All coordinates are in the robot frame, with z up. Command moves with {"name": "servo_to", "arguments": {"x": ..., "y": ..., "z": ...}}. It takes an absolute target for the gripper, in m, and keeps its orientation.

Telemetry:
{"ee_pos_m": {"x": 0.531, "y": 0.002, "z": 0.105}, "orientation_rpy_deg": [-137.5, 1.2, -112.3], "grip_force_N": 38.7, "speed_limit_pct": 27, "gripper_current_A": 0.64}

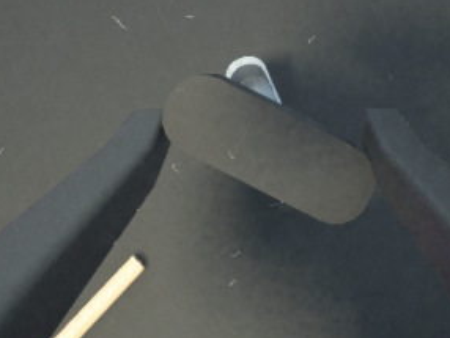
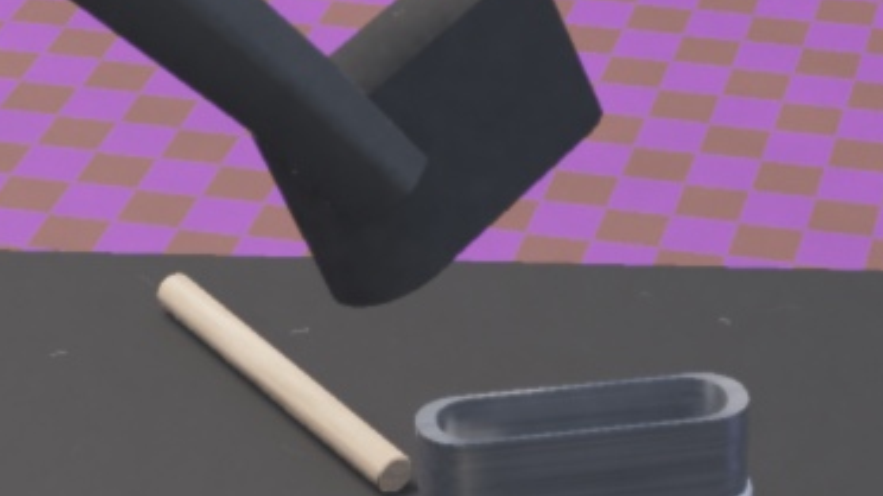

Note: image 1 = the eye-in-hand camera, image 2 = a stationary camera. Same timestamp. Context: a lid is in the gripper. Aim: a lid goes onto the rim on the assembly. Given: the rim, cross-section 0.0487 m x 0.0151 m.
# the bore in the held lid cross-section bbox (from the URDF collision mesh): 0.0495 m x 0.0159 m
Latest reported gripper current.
0.64 A

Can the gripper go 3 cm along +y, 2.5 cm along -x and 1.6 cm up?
{"name": "servo_to", "arguments": {"x": 0.506, "y": 0.032, "z": 0.121}}
